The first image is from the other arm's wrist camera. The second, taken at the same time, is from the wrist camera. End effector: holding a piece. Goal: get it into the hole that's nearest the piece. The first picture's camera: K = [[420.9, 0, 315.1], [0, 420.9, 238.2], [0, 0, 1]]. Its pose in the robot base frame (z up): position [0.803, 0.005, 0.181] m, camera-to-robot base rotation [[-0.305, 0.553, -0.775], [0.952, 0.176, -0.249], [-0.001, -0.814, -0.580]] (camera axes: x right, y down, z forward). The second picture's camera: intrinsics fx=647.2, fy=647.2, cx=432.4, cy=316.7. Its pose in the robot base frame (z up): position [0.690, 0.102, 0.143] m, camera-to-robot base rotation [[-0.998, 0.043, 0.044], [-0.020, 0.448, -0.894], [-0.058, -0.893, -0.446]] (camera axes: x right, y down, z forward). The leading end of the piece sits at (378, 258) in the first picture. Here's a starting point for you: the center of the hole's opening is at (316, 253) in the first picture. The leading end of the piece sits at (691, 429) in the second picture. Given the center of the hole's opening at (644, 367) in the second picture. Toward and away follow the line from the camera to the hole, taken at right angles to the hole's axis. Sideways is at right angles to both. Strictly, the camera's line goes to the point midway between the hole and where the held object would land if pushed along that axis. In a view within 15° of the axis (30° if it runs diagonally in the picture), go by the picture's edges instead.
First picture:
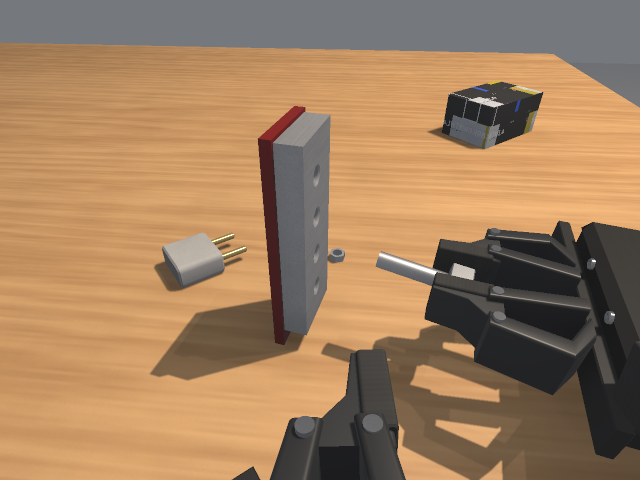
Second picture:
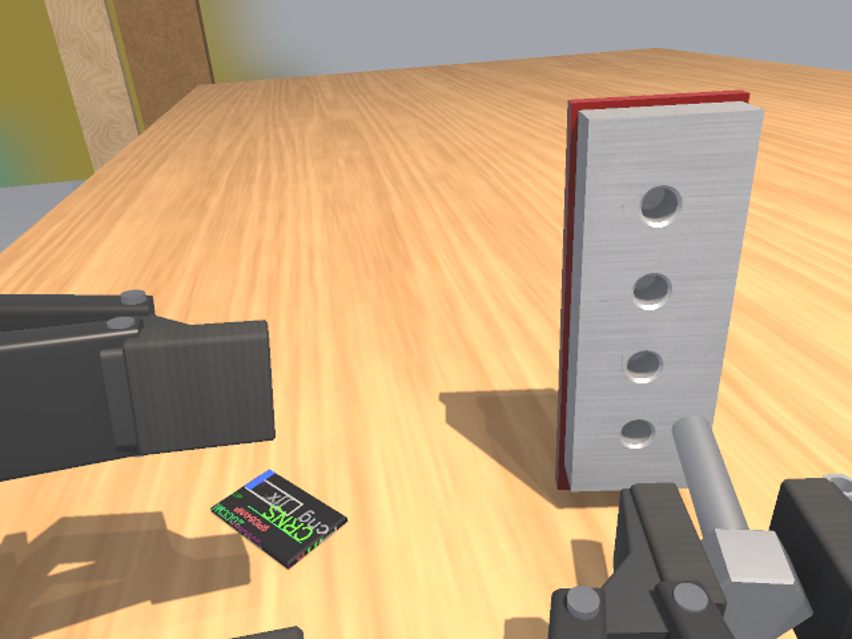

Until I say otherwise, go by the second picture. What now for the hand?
Swing the piece's back end 7 degrees right and 3 degrees towards the camera, pivoting on its leading end. Shift the piece 3 mm left and 2 mm away from the camera. Then slide it straight in.
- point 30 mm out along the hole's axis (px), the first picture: (375, 264)
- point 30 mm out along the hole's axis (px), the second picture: (680, 437)
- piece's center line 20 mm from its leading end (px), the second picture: (714, 500)
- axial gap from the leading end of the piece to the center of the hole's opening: 31 mm
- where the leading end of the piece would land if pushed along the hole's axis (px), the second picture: (651, 357)
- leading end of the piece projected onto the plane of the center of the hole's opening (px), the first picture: (317, 247)
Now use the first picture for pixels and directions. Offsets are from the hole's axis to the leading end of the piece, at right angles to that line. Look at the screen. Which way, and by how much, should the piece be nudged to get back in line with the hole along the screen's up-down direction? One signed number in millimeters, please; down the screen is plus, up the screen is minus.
+3 mm
